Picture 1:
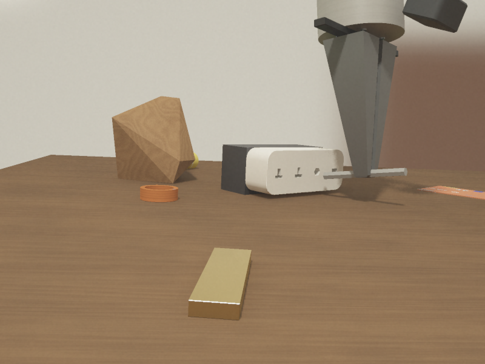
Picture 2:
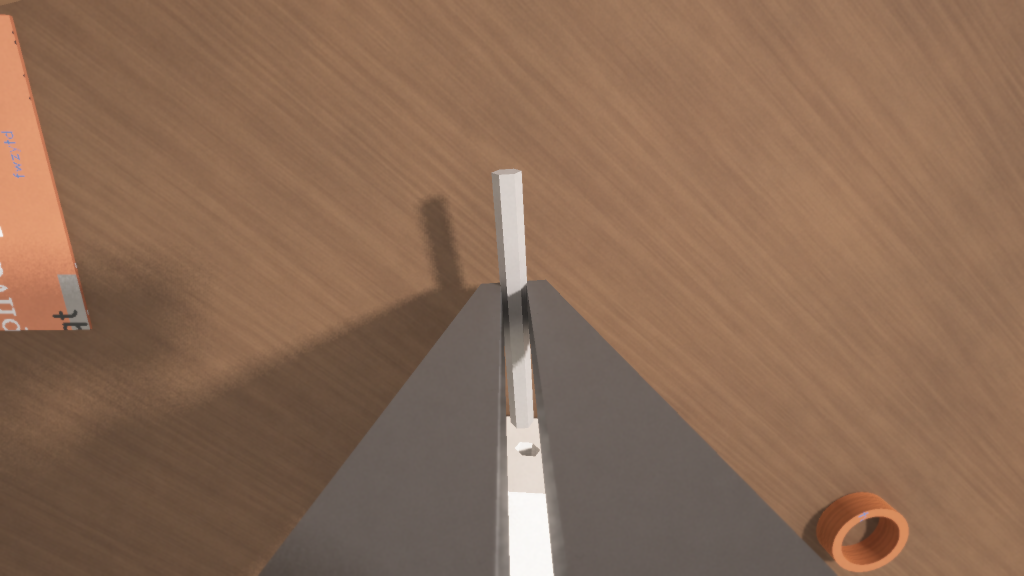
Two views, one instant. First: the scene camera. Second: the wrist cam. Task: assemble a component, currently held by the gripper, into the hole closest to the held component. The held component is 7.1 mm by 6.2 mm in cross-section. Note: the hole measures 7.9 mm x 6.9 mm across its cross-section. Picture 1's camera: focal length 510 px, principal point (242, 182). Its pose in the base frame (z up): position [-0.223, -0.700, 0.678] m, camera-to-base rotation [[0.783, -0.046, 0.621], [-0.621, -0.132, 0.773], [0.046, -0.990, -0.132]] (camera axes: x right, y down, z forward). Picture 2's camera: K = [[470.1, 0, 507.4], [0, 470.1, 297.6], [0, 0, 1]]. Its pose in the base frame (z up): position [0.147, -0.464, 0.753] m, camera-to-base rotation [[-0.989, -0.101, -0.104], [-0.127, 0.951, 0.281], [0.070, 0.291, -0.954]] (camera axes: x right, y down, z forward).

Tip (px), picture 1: (324, 175)
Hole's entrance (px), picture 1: (317, 171)
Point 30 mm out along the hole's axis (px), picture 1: (342, 175)
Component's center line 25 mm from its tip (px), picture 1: (349, 174)
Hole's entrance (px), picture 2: (527, 449)
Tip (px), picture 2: (522, 421)
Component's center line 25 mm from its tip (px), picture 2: (517, 352)
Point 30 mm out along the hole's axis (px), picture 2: (541, 359)
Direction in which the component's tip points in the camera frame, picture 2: [0.06, 0.90, 0.44]
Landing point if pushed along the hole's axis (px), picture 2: (518, 443)
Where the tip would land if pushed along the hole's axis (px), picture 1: (318, 174)

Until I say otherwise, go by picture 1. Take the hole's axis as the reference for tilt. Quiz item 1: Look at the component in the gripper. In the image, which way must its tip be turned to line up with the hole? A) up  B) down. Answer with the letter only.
A

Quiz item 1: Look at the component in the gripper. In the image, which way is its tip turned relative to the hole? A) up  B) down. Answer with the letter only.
B

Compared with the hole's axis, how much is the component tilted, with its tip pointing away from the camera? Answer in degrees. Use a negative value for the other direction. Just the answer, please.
-10

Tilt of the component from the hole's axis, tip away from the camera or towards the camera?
Towards

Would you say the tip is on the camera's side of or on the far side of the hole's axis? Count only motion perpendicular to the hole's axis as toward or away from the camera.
Far side

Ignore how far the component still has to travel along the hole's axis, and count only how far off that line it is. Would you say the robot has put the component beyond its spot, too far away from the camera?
Yes

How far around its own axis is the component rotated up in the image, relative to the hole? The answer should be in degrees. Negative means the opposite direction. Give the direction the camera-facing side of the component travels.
3

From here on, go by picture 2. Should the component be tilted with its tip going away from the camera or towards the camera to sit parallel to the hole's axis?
Towards

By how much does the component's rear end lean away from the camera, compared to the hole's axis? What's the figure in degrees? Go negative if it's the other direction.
-11

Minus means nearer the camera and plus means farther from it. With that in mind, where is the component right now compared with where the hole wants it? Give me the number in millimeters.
+2.4 mm

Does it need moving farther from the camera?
No.
